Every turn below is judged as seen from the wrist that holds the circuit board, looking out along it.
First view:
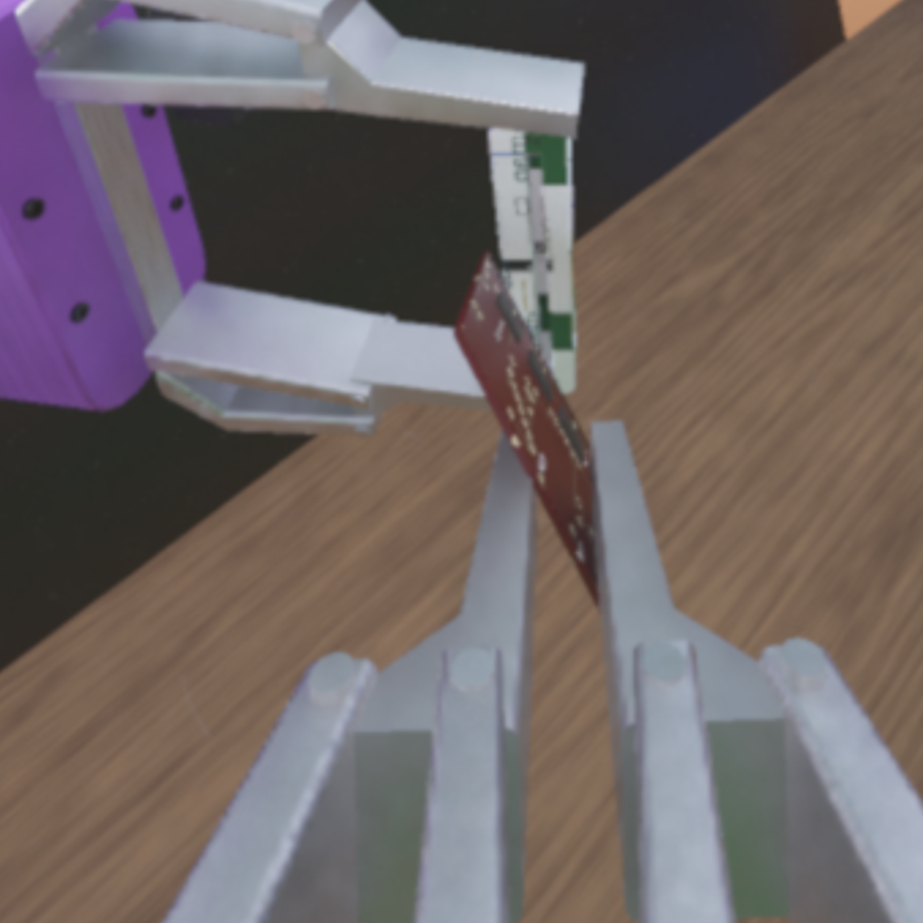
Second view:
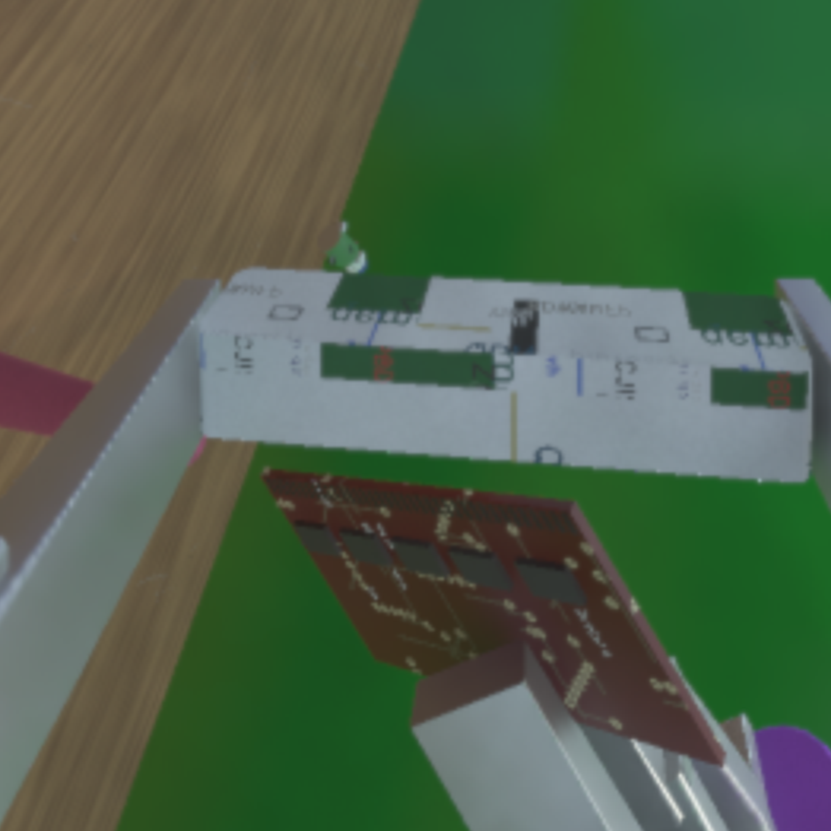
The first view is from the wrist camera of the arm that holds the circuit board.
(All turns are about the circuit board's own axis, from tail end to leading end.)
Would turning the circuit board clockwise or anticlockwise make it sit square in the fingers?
Clockwise
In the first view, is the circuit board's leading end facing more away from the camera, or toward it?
Away
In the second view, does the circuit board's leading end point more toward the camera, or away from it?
Toward
